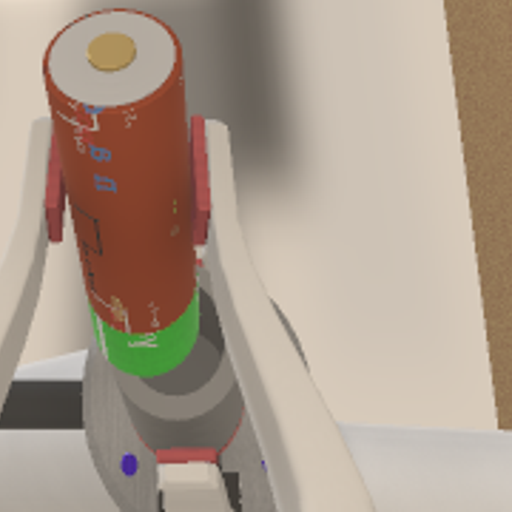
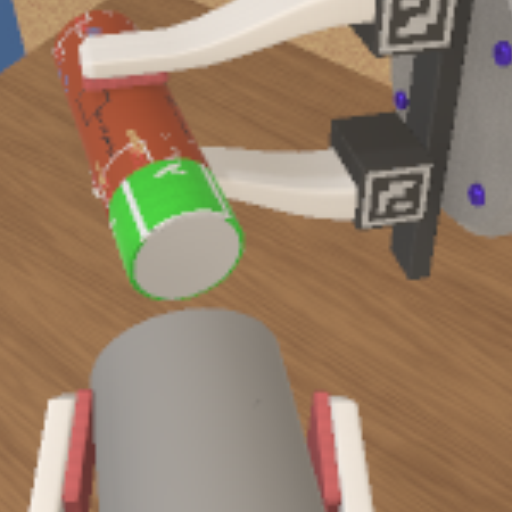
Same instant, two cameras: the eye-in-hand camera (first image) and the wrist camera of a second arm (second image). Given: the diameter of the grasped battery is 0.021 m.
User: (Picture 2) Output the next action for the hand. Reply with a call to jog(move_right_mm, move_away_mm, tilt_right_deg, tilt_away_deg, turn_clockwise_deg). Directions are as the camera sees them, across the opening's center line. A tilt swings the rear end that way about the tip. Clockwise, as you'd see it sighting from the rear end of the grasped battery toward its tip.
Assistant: jog(-3.5, 4.0, 9, 0, 0)

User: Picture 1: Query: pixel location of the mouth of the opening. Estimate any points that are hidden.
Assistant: [174, 333]

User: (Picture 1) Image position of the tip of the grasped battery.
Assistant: [146, 316]

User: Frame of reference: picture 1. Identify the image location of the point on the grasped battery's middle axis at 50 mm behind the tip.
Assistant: [123, 145]

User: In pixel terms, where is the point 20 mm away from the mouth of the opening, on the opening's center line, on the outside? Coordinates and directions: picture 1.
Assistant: [167, 296]

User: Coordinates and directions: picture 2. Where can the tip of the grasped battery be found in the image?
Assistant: [188, 258]

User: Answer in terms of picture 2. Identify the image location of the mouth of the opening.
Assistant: [186, 371]

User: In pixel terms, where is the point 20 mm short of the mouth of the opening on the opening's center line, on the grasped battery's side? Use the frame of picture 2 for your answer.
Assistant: [170, 272]

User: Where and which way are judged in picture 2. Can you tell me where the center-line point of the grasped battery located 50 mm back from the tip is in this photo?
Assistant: [118, 95]

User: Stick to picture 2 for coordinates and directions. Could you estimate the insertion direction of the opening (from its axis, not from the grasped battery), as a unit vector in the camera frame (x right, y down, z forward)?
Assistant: [0.17, 0.59, -0.79]

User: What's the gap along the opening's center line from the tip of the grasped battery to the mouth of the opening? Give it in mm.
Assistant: 18.9 mm

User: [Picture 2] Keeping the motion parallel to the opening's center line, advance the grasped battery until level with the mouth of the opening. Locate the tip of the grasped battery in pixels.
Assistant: [206, 351]

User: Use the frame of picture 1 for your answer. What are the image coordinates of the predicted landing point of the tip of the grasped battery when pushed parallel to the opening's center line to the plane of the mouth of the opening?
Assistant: [154, 350]
